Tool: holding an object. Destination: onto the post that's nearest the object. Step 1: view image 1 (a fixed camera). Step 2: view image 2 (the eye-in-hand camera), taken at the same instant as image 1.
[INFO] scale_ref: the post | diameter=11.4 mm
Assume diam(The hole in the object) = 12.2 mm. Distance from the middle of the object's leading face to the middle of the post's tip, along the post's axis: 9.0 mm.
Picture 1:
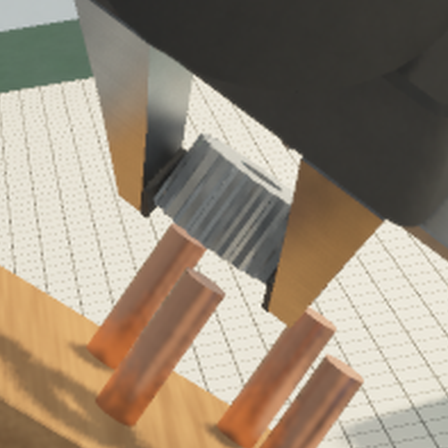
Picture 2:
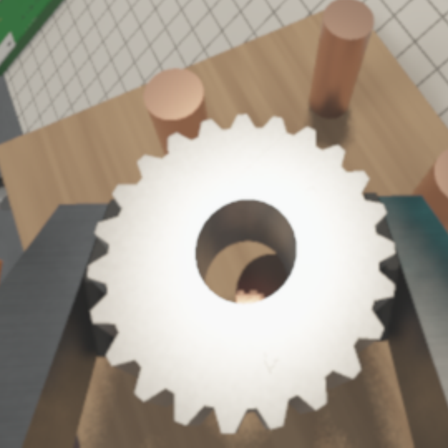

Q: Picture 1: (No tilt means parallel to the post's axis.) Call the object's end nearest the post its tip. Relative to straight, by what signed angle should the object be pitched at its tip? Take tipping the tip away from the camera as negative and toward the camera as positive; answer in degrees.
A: -1.6°
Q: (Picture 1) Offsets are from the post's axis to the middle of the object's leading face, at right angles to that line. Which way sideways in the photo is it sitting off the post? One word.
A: left
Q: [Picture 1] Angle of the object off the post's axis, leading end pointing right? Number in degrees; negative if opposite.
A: -1.3
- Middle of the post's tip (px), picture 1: [206, 281]
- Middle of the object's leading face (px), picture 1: [214, 241]
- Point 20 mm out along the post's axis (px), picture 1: [254, 212]
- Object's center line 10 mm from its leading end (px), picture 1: [239, 207]
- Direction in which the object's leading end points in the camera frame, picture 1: [-0.59, 0.80, 0.11]
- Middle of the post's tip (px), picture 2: [271, 290]
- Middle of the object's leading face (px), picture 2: [246, 284]
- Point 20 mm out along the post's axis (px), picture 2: [274, 263]
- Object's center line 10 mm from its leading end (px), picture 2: [246, 267]
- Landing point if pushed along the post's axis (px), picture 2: [247, 294]
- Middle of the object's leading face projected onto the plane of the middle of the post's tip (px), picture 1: [193, 272]
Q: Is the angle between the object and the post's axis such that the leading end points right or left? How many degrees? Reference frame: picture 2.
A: 0.8° left
